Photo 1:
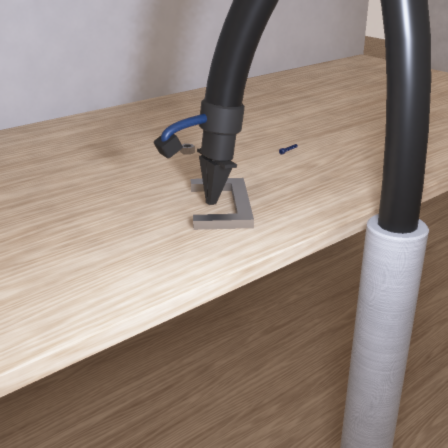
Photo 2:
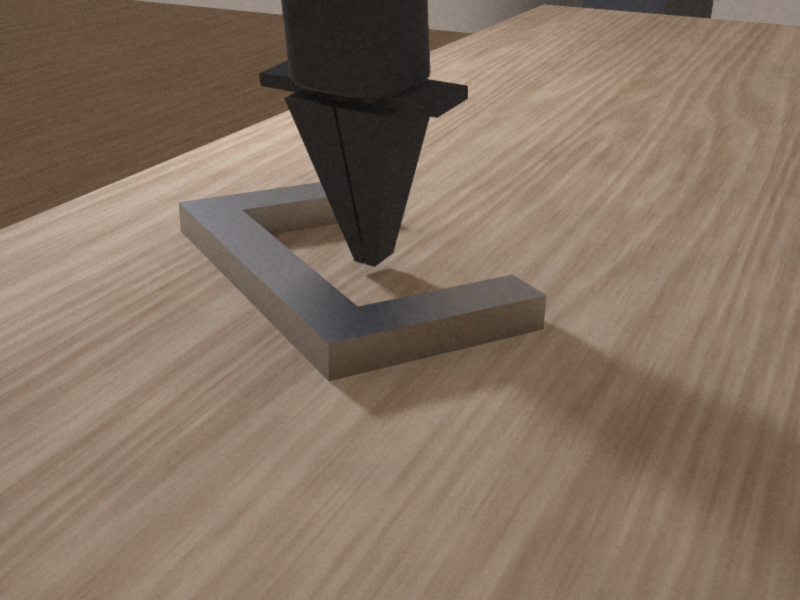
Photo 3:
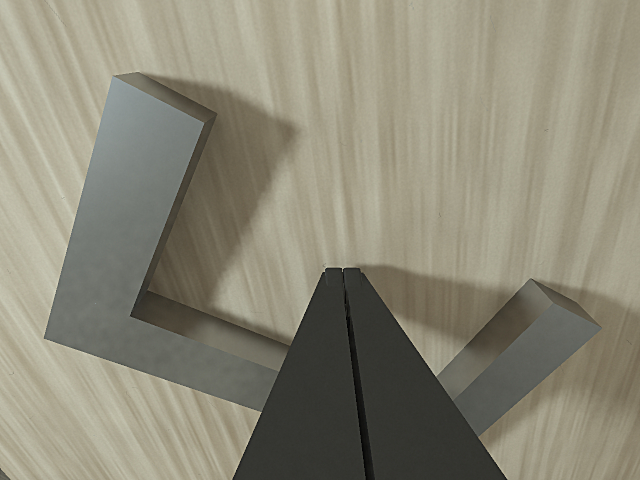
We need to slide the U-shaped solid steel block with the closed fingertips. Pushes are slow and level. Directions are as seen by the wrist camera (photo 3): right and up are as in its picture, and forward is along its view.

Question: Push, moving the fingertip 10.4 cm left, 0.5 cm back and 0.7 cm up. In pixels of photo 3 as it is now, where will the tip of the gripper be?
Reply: [28, 262]

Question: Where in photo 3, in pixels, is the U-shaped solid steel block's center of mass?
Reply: [306, 344]

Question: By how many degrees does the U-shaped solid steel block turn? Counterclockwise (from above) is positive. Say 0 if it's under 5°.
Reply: 11
